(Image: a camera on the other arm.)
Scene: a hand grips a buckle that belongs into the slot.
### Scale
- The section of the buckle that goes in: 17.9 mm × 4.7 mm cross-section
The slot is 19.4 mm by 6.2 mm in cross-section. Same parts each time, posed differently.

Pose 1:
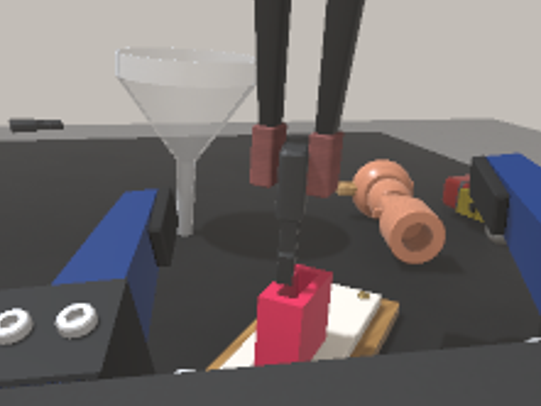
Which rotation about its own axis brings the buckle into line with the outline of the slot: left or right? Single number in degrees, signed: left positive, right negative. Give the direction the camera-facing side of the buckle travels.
+16.7
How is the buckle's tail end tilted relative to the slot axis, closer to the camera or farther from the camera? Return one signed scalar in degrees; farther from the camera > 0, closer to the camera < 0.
-0.2
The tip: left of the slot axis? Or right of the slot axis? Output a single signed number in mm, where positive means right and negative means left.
-3.5
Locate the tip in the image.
(286, 273)
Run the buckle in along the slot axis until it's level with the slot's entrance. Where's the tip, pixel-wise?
(286, 278)

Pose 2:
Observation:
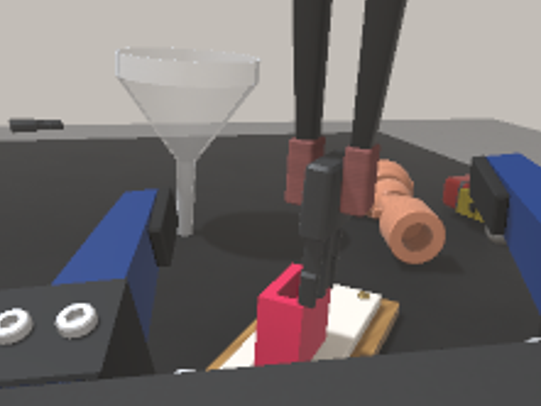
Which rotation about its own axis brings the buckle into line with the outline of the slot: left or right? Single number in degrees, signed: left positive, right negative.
-2.0
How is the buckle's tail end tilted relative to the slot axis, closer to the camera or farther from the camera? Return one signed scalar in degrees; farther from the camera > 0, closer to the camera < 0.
-0.5
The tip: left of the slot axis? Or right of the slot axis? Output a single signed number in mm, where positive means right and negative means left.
+5.5
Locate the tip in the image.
(316, 295)
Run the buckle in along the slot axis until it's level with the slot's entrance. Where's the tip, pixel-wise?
(315, 299)

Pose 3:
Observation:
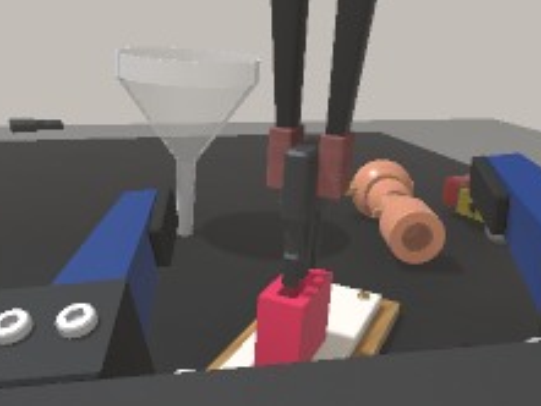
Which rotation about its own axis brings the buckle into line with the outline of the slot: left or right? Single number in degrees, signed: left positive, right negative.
0.0
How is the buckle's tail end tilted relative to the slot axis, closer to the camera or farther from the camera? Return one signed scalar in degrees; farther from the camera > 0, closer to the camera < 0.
-0.4
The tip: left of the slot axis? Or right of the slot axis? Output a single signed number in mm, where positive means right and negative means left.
+0.3
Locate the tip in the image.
(299, 276)
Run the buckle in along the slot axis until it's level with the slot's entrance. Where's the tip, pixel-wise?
(298, 283)

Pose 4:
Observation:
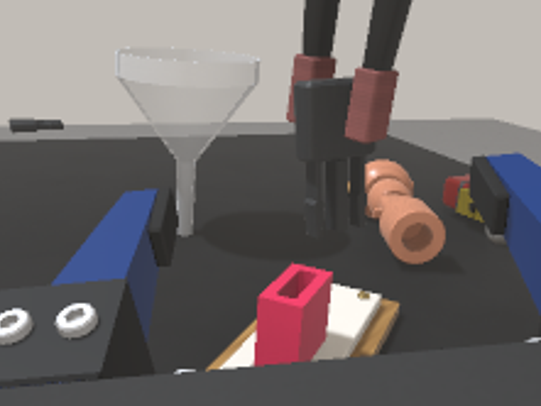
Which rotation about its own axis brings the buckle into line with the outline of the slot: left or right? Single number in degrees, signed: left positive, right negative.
-33.9
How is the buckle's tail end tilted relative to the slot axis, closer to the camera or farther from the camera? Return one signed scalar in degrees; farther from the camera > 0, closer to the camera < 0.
+2.2
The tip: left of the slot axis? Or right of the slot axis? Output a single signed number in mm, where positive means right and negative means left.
+9.2
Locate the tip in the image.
(336, 230)
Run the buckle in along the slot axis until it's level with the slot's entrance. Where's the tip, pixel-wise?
(328, 302)

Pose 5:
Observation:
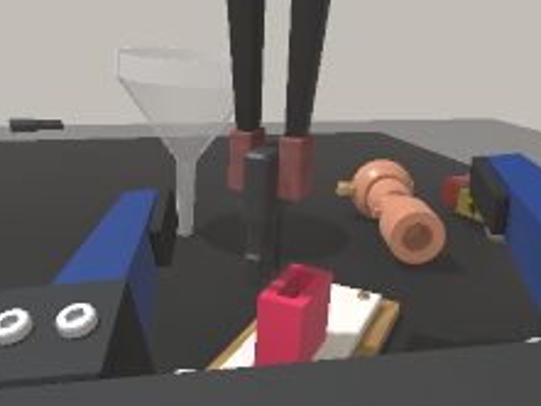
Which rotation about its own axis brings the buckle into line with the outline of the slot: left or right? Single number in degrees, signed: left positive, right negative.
0.0
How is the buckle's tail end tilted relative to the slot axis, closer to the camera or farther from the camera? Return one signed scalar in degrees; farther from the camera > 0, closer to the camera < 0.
0.0
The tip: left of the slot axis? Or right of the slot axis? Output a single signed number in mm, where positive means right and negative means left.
-10.1
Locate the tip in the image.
(263, 276)
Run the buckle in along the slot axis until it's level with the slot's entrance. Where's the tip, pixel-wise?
(263, 276)

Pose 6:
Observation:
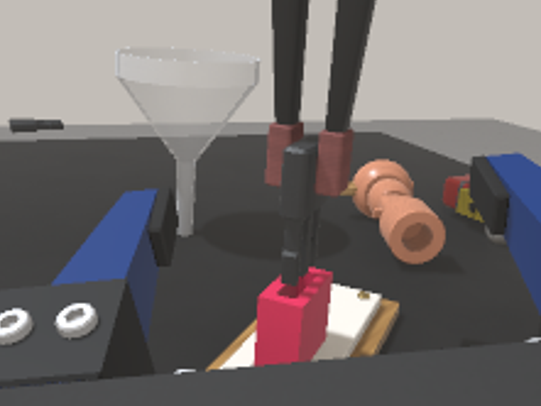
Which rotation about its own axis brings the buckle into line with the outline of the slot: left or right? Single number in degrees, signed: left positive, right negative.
0.0
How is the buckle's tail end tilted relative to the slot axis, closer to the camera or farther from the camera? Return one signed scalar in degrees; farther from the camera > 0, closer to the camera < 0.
0.0
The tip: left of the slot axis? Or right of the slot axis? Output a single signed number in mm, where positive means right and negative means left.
0.0
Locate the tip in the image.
(298, 274)
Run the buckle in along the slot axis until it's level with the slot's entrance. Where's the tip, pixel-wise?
(297, 283)
